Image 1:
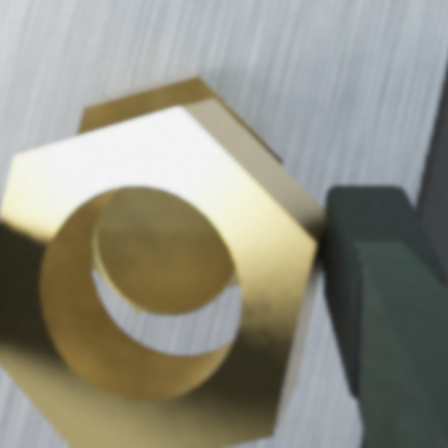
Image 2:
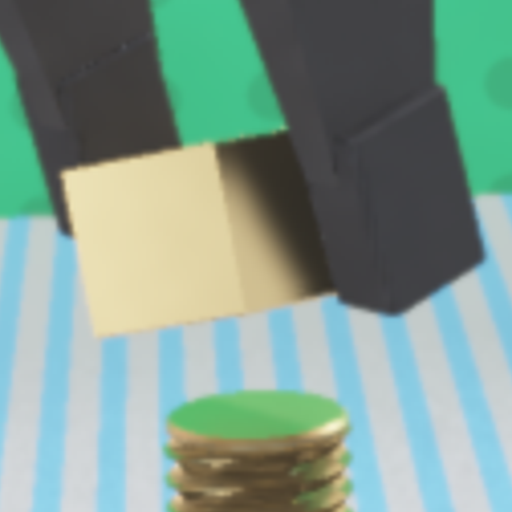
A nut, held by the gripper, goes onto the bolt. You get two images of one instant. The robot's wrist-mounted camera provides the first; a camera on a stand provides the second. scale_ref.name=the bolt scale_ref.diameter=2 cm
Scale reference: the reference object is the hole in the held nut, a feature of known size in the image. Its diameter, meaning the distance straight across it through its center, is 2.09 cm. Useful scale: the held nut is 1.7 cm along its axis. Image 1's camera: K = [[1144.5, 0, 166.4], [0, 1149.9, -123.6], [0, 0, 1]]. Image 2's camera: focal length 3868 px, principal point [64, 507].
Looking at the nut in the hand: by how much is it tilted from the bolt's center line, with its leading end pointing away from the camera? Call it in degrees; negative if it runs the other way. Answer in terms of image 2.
-12
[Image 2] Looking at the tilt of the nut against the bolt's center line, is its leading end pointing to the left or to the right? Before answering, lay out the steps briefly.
Leading end at [257, 304]
10 mm back along its center line: [239, 208]
If it were straight, that would be at [253, 208]
The difference has a component of 14.6 px to the left
At about 9.86 px/mm, that's 14.6 / 9.86 = 1.5 mm
Its back end leans asin(1.5 / 10) = 9° that way, so its leading end points to the right
Answer: right
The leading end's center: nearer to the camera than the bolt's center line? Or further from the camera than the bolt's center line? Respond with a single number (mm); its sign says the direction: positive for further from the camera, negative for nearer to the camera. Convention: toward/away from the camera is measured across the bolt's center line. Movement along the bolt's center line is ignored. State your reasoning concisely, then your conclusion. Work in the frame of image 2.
Leading end at [257, 304], bolt at [256, 413]
Gap along the axis ≈ 11.8 mm
Pushed straight on, it lands at [262, 415]
Its miss has a component of 2.2 px nearer to the camera
Scale that way ≈ 2.7 px/mm
Offset = 2.2 / 2.7 = 0.8 mm
Answer: -0.8
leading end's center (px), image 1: [178, 258]
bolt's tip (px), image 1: [169, 237]
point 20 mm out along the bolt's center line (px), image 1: [170, 274]
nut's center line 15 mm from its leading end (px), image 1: [143, 286]
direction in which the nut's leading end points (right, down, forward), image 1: [0.25, 0.13, 0.96]
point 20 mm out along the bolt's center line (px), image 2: [248, 224]
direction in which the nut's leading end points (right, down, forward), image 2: [0.19, 0.98, 0.09]
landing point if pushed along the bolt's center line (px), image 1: [177, 238]
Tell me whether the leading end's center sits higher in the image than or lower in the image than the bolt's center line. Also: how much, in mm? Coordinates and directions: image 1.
lower, 0.1 mm
